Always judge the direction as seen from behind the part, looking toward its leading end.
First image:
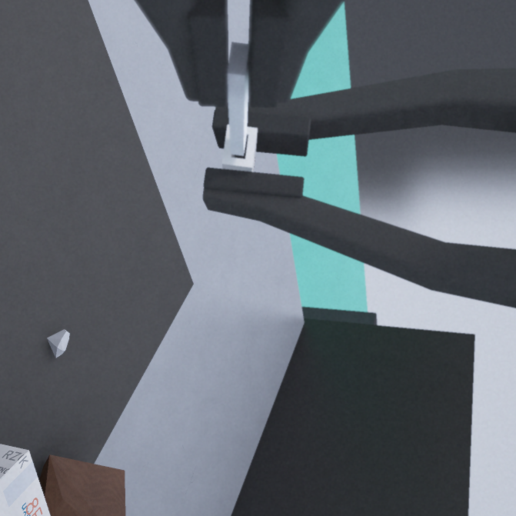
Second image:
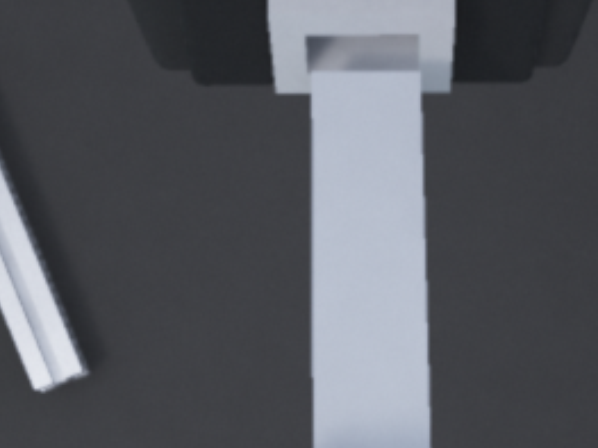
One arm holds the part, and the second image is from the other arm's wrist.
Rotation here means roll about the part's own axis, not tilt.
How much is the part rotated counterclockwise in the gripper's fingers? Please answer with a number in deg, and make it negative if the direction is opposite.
-7
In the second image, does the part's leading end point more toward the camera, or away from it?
Away
